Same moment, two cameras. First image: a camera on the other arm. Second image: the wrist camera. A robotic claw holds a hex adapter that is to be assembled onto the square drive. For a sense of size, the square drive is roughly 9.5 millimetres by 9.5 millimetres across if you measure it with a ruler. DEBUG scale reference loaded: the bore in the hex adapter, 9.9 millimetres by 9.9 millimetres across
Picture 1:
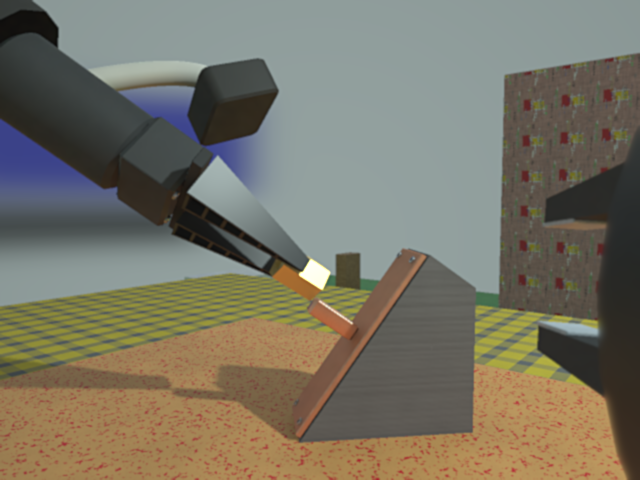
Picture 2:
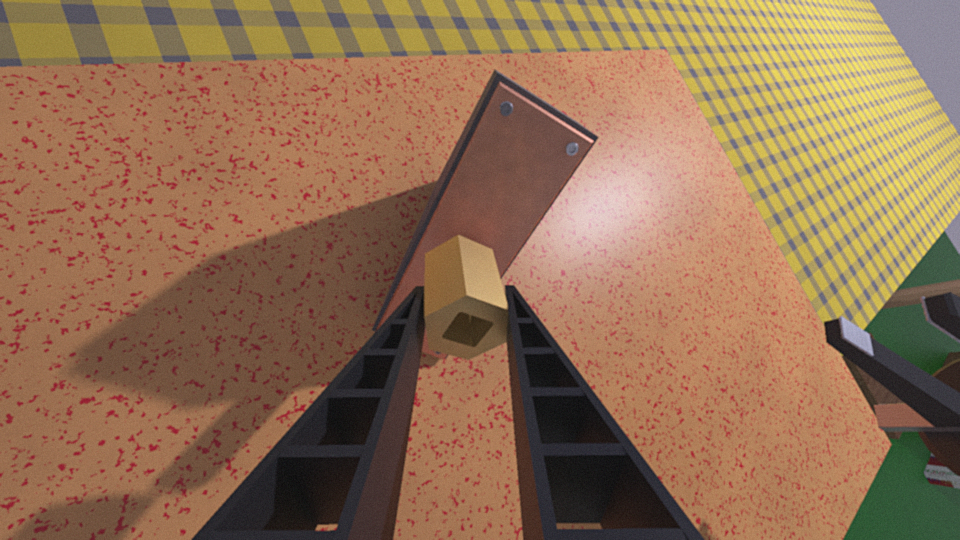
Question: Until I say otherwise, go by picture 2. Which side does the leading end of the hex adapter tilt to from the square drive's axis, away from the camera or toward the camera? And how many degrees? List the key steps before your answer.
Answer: If it were straight, the hex adapter would be seen about 31° from end-on
It's seen about 36° from end-on
Its rear end leans 36 - 31 = 5° away from the camera, so its leading end points toward the camera
Answer: toward, 5°
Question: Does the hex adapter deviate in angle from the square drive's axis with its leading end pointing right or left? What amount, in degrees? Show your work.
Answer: Leading end at (459, 266)
20 mm back along its center line: (465, 311)
If it were straight, that would be at (454, 306)
The difference has a component of 10.8 px right
At about 3.85 px/mm, that's 10.8 / 3.85 = 2.8 mm
Its rear end leans asin(2.8 / 20) = 8° that way, so its leading end points left
Answer: left, 8°
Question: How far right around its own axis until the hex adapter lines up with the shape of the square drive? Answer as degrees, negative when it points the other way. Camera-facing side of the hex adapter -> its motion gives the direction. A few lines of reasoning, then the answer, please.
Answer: Across its leading end, its midline runs from (427, 254) to (489, 278)
Matched to the square drive, that would run from (426, 254) to (489, 277)
So it's rolled about 2° right
Answer: -2
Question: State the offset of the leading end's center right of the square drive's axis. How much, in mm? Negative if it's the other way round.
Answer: -2.5
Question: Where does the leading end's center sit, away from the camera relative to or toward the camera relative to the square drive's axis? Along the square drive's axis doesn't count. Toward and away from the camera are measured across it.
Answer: toward
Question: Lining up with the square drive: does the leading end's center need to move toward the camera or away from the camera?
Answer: away
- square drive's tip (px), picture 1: (311, 303)
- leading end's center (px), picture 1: (317, 284)
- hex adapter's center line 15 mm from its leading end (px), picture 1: (297, 270)
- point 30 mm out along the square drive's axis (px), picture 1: (267, 274)
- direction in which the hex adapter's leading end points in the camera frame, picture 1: [0.79, 0.54, 0.29]
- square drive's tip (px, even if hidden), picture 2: (464, 297)
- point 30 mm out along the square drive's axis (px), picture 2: (458, 365)
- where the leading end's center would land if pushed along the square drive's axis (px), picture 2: (459, 263)
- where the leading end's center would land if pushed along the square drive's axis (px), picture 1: (320, 286)
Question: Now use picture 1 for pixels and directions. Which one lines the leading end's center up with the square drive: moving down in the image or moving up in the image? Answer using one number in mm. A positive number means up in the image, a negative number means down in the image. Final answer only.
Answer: -11.6
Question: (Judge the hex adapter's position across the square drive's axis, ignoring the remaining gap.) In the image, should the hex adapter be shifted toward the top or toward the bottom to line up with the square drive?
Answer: Toward the bottom
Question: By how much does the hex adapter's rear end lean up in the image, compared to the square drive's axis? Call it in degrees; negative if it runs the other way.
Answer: -2
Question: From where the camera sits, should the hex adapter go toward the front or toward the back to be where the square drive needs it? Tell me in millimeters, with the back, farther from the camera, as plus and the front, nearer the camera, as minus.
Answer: -6.1 mm
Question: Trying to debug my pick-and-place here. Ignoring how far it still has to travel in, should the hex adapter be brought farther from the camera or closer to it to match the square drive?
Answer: Closer
